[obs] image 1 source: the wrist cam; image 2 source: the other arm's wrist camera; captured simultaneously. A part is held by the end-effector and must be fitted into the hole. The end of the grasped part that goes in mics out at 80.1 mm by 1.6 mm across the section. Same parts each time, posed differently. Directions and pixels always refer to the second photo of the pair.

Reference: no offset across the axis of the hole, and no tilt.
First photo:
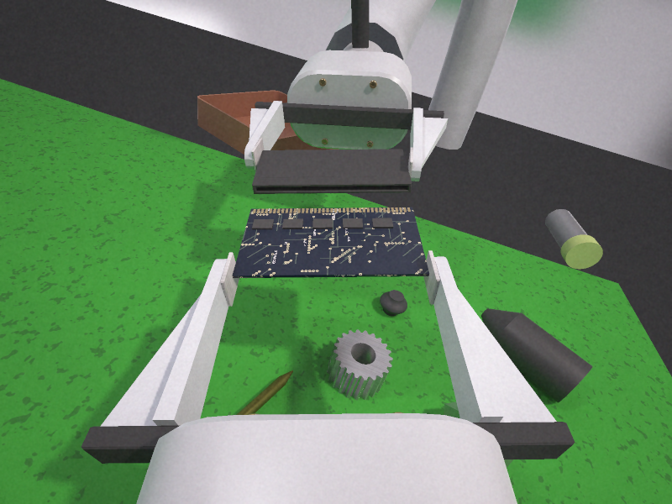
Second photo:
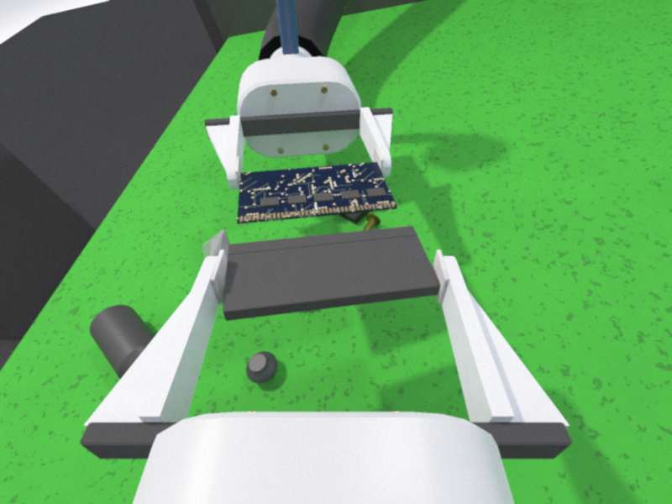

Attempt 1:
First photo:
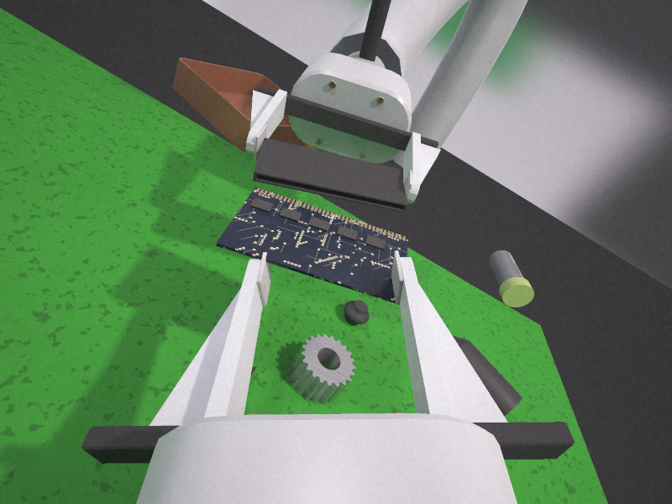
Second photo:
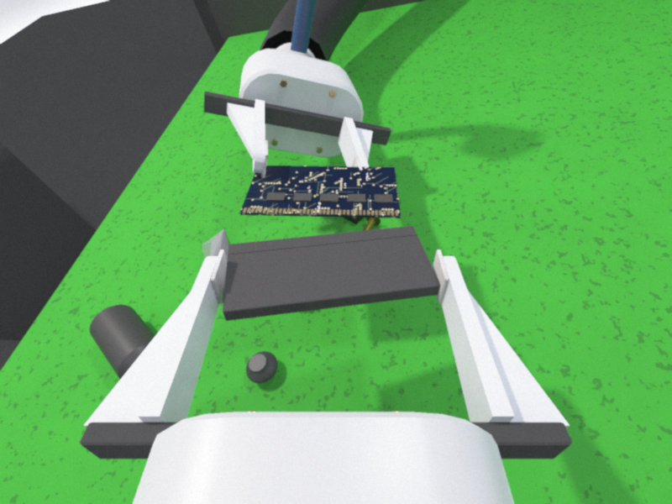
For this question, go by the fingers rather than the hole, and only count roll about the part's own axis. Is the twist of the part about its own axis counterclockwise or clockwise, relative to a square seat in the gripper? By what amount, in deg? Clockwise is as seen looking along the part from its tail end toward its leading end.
Clockwise, 15.6°
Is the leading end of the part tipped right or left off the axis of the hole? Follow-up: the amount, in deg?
Left, 11.0°
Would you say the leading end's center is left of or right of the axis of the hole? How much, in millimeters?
Right, 0.3 mm
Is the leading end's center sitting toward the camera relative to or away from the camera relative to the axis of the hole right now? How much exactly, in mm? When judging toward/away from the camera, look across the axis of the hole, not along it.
0.0 mm
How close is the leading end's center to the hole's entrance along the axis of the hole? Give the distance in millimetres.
17.7 mm

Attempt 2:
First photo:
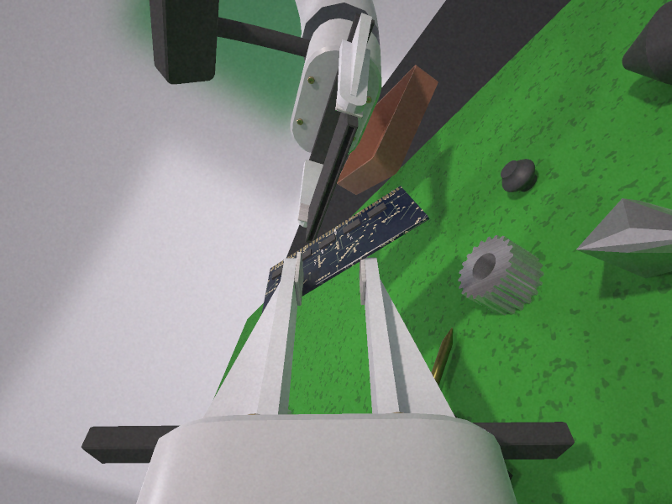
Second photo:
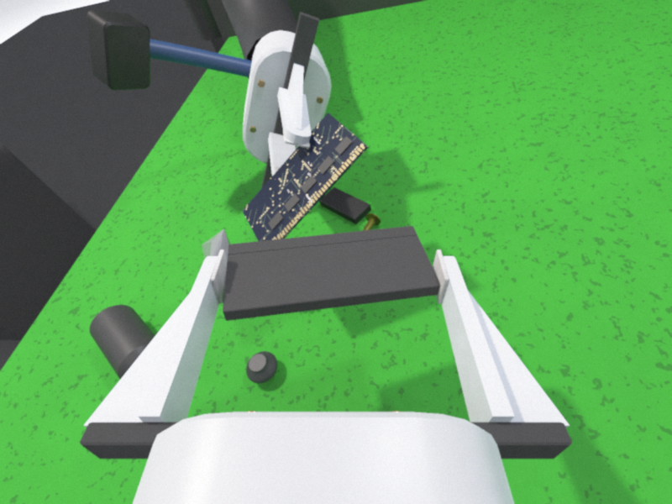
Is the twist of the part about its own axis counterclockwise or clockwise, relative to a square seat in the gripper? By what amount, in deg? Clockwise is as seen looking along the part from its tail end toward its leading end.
Counterclockwise, 32.2°
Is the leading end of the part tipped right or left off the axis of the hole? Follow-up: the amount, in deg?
Right, 18.5°
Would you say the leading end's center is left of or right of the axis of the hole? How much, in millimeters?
Left, 0.7 mm
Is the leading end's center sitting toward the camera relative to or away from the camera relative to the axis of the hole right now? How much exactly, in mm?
Away, 3.8 mm
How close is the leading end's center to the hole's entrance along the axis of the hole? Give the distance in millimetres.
33.4 mm
